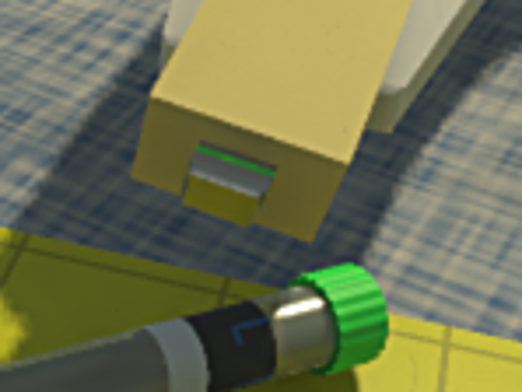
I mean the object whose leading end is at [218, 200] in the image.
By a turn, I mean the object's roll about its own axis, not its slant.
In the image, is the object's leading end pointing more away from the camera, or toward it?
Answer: Toward
